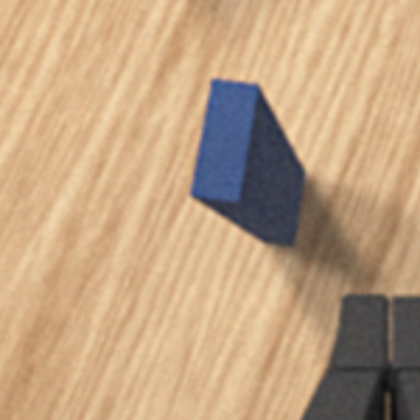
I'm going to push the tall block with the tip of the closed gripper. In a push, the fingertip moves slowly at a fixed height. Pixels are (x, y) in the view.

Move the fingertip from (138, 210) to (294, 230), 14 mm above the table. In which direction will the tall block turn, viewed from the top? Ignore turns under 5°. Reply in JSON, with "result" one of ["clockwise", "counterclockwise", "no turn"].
{"result": "counterclockwise"}
